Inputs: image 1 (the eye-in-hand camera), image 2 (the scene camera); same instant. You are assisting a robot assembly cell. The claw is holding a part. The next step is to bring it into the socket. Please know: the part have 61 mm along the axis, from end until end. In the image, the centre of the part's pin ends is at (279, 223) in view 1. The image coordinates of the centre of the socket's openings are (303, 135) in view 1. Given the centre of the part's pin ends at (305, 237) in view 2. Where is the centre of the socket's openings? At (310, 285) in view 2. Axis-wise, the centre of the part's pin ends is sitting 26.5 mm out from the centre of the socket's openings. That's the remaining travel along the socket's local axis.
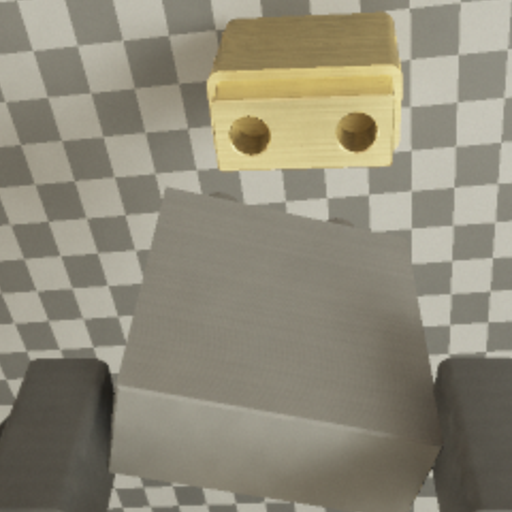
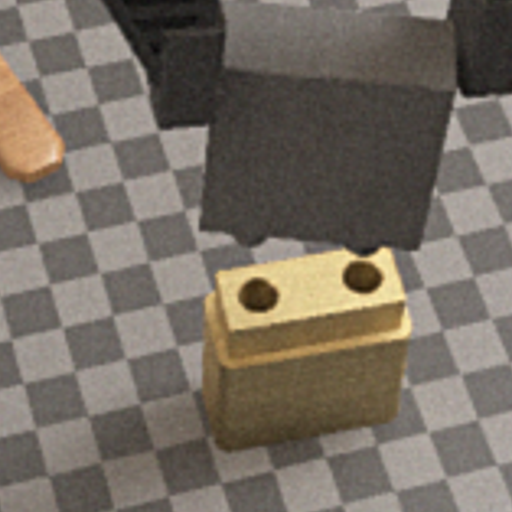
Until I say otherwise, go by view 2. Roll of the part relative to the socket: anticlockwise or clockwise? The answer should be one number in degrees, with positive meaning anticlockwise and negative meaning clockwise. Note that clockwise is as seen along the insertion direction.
-16
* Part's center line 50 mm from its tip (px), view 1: (273, 404)
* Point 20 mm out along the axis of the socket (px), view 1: (299, 180)
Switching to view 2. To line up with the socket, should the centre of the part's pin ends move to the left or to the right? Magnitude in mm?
Right, 2 mm
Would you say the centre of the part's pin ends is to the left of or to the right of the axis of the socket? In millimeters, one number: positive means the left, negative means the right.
2
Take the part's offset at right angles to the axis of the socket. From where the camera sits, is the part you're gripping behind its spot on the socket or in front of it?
In front
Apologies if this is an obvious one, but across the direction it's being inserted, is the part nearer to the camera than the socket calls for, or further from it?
nearer
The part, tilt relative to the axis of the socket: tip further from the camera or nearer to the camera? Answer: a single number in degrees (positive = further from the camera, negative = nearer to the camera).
0
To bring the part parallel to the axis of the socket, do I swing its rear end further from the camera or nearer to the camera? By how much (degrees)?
0°
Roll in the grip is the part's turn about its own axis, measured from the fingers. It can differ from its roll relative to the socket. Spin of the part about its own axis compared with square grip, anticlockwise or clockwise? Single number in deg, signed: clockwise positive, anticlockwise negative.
14
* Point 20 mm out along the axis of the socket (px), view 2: (315, 231)
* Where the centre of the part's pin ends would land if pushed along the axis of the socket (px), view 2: (299, 310)
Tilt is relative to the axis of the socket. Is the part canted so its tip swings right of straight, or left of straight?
Left
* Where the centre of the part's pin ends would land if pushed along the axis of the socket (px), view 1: (286, 159)
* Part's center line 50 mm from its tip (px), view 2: (331, 80)
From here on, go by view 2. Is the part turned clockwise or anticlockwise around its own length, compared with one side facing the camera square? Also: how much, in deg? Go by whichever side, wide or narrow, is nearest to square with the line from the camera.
Anticlockwise, 5°
